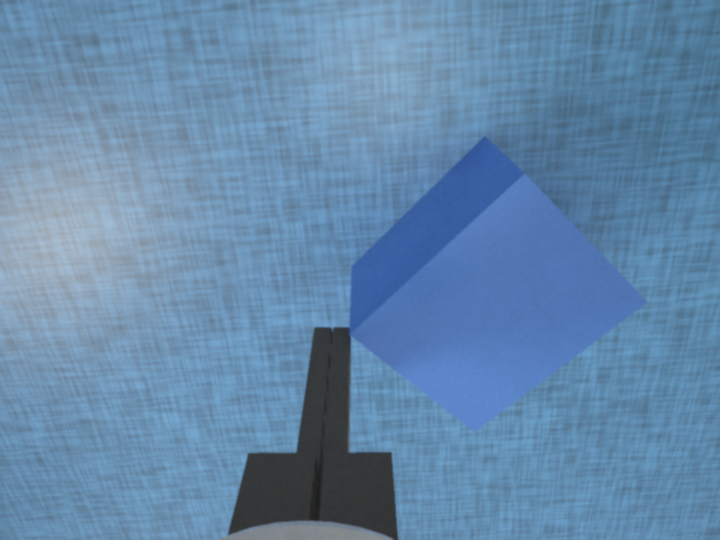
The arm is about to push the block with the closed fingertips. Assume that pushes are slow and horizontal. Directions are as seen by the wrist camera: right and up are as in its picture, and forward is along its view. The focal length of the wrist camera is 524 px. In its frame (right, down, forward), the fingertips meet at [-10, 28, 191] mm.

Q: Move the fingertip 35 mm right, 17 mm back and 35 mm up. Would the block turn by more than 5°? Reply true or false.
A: true

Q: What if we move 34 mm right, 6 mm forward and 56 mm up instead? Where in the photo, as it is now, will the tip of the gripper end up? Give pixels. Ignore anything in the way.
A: [423, 195]

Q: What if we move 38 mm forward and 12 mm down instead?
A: [337, 361]

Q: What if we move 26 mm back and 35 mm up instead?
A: [328, 248]

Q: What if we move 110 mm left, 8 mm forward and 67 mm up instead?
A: [43, 165]

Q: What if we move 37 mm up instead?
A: [332, 245]

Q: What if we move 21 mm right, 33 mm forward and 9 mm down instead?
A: [386, 355]
